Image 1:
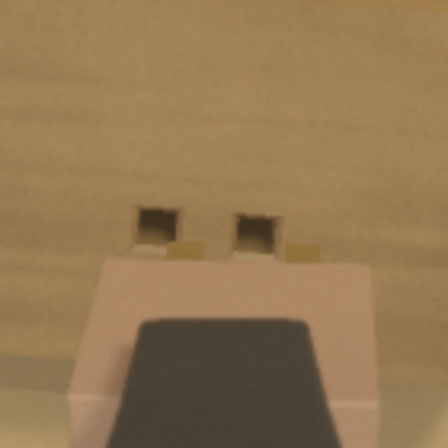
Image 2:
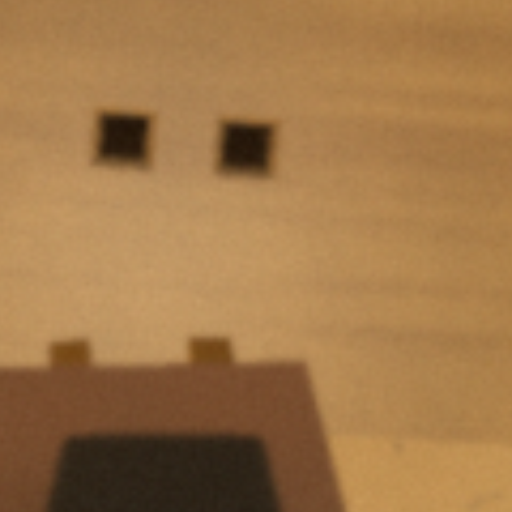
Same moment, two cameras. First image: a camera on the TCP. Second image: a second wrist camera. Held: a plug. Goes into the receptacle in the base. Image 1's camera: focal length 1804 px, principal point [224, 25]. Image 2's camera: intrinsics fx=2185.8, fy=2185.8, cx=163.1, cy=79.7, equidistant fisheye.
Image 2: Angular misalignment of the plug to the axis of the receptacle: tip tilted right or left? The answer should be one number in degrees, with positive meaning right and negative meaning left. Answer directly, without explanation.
-3

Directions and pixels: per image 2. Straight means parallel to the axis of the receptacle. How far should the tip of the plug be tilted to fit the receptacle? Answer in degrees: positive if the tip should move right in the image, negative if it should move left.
+3°

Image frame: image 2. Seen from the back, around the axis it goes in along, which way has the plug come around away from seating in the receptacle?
Counterclockwise

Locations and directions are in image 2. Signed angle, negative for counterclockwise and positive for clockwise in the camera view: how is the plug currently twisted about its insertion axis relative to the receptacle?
-5°

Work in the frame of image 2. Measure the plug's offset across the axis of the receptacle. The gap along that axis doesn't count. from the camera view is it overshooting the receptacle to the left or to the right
to the left

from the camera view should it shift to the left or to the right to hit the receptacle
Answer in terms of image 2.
to the right

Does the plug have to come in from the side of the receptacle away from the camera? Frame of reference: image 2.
Yes

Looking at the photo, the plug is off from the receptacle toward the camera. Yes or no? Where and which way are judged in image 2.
No
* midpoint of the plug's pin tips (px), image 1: [244, 258]
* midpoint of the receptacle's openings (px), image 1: [206, 234]
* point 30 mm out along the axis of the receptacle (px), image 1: [201, 347]
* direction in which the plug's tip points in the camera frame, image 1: [0.05, -0.28, 0.96]
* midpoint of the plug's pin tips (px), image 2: [139, 358]
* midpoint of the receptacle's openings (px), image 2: [185, 143]
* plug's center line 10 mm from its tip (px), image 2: [144, 408]
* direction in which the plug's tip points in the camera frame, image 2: [-0.05, -0.29, 0.95]
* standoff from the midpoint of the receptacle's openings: 29.1 mm
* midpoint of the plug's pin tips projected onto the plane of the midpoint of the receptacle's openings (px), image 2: [140, 237]
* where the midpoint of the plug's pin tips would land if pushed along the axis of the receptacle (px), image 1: [242, 158]
